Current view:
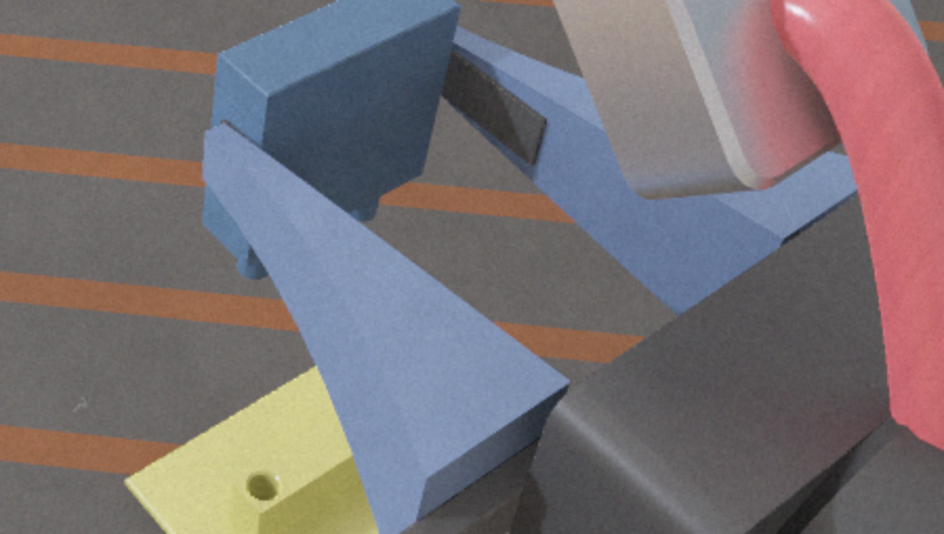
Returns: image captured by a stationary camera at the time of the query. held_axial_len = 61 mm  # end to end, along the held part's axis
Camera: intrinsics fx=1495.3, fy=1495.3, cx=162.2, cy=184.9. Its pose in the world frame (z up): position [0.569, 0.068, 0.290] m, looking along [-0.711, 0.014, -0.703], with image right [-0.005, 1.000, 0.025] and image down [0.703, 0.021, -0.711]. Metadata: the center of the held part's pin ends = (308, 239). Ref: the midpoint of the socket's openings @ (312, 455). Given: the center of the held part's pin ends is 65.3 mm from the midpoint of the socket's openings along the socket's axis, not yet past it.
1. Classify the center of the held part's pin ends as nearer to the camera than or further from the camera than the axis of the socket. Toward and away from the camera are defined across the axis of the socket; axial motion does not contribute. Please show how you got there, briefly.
Bottom at (308, 239), socket at (312, 455)
Gap along the axis ≈ 65.3 mm
Pushed straight in, it lands at (284, 412)
Its miss has a component of 37.0 px further from the camera
Scale that way ≈ 3.19 px/mm
Offset = 37.0 / 3.19 = 11.6 mm
Answer: Further
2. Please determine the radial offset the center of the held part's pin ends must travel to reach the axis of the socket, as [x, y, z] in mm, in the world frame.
[13.0, 6.5, 0.0]
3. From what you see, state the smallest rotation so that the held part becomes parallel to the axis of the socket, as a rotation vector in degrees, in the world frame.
[1, 0, 0]
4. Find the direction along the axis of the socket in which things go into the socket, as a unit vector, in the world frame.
[0.00, 0.00, -1.00]
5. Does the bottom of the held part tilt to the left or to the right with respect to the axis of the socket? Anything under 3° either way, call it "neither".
neither
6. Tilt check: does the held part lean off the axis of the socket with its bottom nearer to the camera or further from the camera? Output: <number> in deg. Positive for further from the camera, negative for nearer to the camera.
0
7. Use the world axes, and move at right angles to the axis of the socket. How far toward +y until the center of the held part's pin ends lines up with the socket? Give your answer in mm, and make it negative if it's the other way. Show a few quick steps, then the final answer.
Move to the right ≈ 8.7 mm, along [0.18, 0.98, 0.00]
Move further from the camera ≈ -11.6 mm, along [-0.98, 0.18, 0.00]
y: 8.7 × 0.98 + -11.6 × 0.18 = 6.4 mm
Answer: 6.4
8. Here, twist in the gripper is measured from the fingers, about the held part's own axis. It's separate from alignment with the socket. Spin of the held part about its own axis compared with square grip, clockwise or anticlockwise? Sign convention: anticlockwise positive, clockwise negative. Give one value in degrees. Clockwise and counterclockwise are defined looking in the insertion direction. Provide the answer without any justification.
0
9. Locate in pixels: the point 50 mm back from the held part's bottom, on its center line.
(335, 71)
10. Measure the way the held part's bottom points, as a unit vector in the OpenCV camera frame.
[-0.04, 0.71, 0.70]
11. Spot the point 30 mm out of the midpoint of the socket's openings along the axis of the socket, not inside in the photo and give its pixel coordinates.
(324, 381)
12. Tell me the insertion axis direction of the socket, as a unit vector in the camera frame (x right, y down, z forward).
[-0.02, 0.71, 0.70]
